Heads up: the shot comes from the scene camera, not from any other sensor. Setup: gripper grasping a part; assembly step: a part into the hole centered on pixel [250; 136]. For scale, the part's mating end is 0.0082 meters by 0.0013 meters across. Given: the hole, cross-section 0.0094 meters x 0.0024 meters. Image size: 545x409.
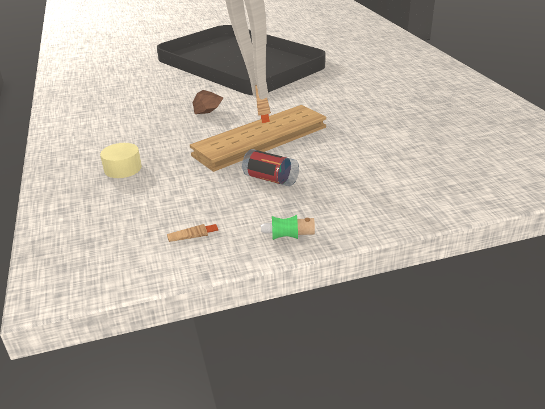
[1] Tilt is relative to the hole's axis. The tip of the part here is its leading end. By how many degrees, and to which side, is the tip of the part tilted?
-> 6.4° to the right

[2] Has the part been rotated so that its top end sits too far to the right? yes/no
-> no

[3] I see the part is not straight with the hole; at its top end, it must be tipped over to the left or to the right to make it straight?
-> It must be tipped to the right.

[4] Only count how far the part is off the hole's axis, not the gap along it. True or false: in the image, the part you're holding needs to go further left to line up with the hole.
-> True

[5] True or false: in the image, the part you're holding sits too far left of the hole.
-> False

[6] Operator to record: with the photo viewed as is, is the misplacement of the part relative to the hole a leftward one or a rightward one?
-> Rightward
